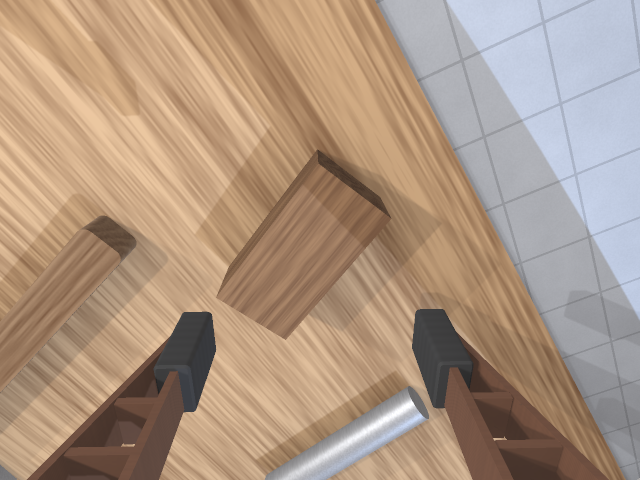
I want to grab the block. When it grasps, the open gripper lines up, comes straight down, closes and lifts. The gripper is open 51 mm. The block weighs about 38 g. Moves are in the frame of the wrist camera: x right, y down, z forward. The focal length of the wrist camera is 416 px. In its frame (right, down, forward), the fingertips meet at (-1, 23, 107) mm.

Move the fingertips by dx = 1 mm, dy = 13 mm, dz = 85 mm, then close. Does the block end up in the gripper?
No

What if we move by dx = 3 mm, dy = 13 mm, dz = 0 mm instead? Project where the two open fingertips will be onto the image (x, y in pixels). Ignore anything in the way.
(225, 382) and (424, 379)

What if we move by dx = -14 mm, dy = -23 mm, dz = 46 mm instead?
(208, 240) and (347, 238)

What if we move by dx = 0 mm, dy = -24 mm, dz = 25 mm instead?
(234, 238) and (395, 236)

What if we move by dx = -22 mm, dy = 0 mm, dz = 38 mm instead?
(178, 307) and (325, 305)
